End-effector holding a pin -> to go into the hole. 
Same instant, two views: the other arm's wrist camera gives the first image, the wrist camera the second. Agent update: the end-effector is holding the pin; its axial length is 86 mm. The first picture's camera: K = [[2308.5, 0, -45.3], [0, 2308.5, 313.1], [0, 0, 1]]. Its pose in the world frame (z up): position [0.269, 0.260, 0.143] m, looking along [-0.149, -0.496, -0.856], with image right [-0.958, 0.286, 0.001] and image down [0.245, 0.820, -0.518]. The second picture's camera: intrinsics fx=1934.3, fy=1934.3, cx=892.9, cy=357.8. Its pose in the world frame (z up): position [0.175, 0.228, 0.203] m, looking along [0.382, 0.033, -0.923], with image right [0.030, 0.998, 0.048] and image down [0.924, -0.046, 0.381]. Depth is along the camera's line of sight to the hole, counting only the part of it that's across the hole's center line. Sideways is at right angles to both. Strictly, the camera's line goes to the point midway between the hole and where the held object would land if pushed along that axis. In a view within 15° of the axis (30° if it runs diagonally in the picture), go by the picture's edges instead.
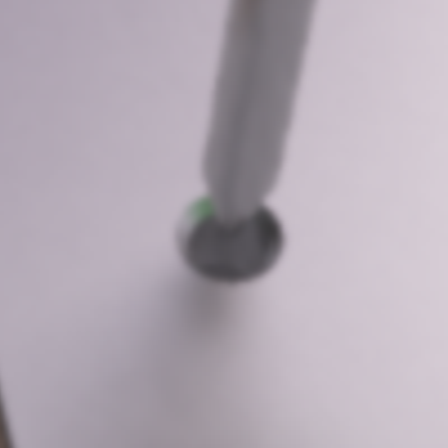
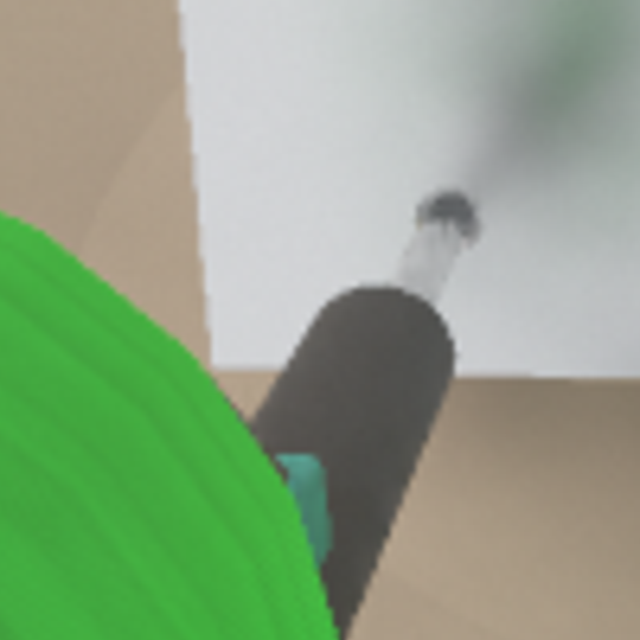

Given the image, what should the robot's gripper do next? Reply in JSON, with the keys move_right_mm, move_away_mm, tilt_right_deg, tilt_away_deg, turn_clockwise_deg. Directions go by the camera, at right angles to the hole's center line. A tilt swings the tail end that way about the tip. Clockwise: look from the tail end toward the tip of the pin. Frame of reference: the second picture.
{"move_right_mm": 0.0, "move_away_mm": -0.1, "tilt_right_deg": 0, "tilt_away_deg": 0, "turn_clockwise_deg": 0}
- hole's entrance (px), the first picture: (229, 237)
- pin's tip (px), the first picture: (228, 234)
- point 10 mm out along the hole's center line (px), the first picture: (248, 138)
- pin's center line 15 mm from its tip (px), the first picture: (257, 82)
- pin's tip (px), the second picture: (448, 222)
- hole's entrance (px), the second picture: (449, 221)
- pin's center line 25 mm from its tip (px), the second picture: (399, 318)
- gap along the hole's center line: 0 mm
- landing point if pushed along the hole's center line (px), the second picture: (448, 221)
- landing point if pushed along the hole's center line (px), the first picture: (228, 236)
